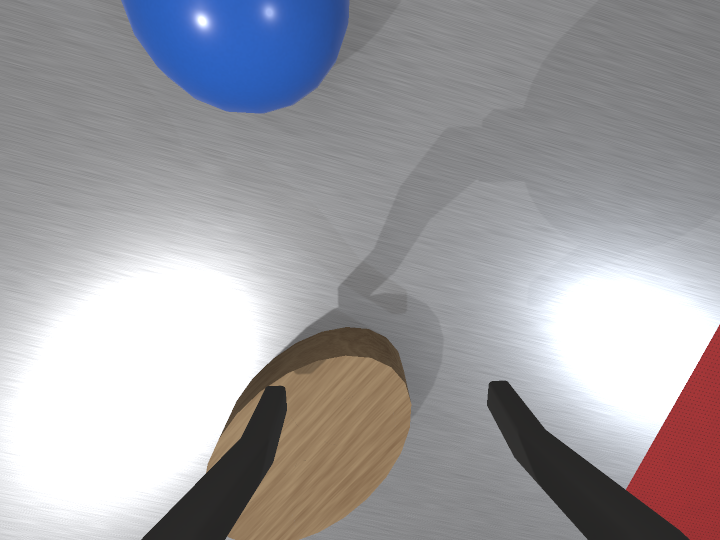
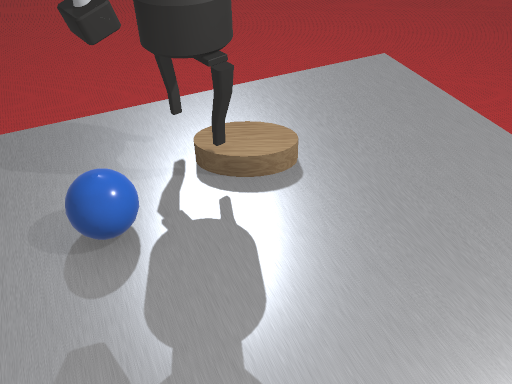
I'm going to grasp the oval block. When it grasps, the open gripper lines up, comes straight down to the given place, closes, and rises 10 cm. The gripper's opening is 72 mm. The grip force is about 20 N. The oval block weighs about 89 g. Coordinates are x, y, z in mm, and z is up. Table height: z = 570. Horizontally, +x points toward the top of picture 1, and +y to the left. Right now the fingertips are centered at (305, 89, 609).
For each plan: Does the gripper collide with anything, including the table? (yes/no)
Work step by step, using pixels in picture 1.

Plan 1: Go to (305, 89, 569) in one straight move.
Path of the gripper's tip: (387, 396) to (380, 345)
Height above the table: 39 mm to -1 mm
After 13 mm, a finger hits the oval block at (289, 391).
Answer: yes
